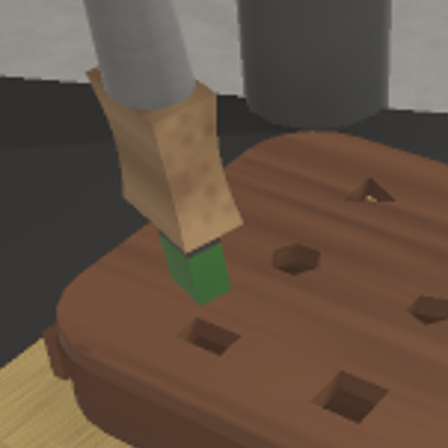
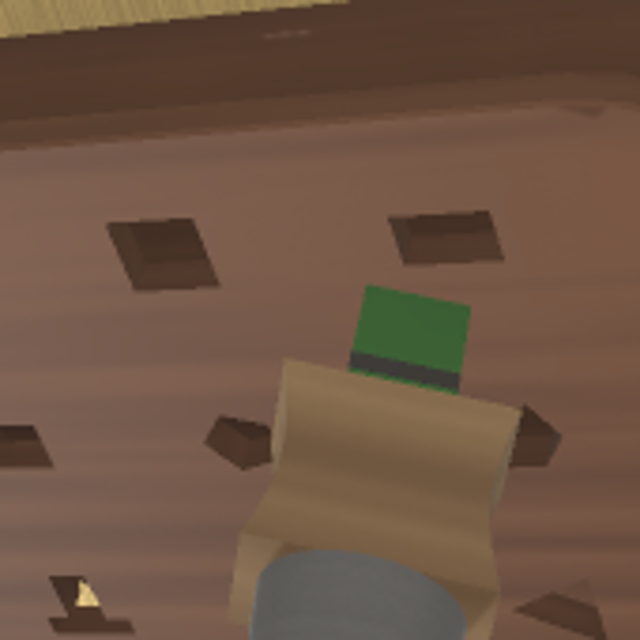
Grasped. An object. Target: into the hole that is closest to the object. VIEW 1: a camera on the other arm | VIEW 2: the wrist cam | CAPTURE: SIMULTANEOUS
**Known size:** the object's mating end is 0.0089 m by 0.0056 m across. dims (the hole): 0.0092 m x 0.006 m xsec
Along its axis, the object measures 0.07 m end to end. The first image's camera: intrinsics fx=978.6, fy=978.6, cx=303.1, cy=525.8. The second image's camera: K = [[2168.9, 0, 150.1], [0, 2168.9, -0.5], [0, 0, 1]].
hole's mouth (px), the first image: [208, 336]
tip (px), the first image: [201, 285]
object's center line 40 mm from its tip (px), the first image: [133, 22]
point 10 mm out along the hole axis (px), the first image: [202, 284]
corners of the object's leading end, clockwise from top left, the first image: [173, 280], [202, 265], [230, 290], [200, 306]
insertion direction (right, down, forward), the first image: [0.02, 0.65, 0.76]
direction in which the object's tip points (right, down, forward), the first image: [0.13, 0.62, 0.78]
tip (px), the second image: [414, 318]
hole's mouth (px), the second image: [446, 239]
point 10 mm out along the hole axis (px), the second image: [427, 320]
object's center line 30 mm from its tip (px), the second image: [365, 582]
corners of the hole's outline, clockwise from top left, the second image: [387, 217], [489, 210], [505, 260], [404, 266]
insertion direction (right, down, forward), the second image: [0.26, -0.61, 0.75]
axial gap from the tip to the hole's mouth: 10.9 mm
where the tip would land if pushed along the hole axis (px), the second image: [434, 230]
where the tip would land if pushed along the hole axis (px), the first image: [207, 341]
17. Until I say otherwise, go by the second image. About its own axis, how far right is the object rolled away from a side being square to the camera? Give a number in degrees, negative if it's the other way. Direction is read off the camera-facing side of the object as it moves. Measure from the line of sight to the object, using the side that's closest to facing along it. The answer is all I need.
1
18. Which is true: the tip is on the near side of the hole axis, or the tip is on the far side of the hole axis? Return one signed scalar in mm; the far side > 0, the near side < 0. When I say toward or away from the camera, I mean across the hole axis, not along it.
-0.7
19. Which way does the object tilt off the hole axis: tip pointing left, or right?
left
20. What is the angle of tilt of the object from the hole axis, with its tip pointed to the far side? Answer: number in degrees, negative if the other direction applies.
7
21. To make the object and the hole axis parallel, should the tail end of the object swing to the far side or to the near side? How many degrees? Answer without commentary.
far side, 7°
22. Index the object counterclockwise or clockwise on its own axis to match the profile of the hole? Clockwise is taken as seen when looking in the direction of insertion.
counterclockwise
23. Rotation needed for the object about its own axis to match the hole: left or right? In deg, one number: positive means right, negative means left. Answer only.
-22
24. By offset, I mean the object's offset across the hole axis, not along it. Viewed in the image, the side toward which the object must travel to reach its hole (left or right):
Right
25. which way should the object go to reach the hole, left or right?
right
